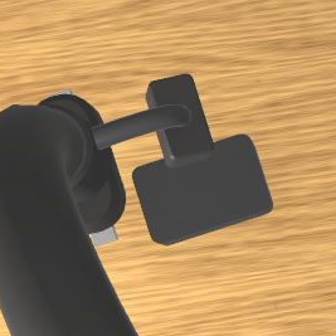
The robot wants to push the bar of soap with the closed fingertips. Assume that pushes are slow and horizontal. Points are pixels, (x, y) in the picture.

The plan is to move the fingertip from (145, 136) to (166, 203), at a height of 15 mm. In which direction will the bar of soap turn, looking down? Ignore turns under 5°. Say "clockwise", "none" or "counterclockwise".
counterclockwise
